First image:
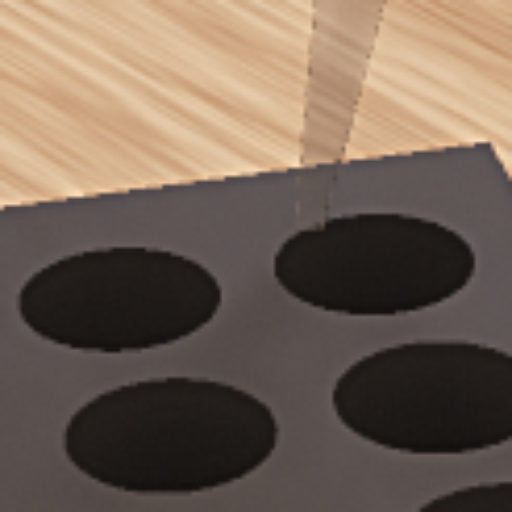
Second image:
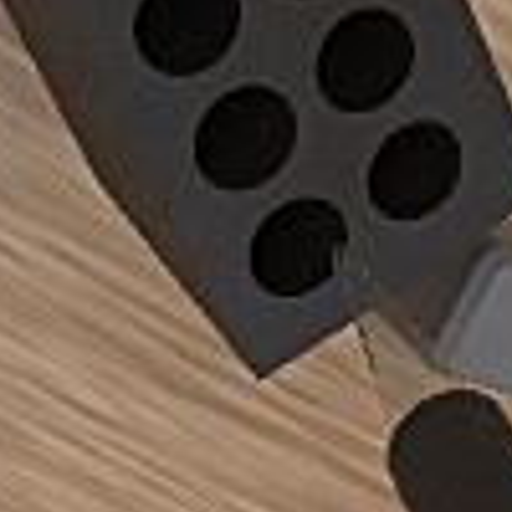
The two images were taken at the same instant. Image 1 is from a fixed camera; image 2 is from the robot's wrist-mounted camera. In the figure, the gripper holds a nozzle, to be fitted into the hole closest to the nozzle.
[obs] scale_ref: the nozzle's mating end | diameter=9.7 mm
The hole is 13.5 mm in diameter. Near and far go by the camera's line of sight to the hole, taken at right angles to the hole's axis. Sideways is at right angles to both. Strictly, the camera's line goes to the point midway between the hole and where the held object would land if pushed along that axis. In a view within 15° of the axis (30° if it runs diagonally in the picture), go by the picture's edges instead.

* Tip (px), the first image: (309,222)
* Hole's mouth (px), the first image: (374,263)
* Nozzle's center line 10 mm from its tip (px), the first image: (333,89)
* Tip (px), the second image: (339,251)
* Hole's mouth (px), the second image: (298,247)
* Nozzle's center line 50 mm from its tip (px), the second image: (446,442)
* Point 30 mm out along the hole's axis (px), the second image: (400,347)
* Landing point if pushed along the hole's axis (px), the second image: (331,244)
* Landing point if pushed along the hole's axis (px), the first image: (310,254)

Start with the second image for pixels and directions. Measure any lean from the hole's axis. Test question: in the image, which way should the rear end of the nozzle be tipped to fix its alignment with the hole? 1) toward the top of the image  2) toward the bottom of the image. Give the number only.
1

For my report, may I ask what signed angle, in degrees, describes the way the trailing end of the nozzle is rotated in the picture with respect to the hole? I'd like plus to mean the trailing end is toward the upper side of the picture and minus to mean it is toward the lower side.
-7°

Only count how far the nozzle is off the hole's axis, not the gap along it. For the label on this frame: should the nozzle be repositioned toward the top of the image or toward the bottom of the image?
Bottom

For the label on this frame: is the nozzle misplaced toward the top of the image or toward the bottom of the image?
Top

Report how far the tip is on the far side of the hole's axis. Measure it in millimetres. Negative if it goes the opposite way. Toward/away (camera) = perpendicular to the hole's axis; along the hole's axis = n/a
+3.3

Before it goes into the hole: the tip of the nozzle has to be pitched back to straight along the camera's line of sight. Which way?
Toward the lens

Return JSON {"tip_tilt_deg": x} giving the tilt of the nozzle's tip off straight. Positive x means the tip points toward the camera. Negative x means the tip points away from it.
{"tip_tilt_deg": -8}
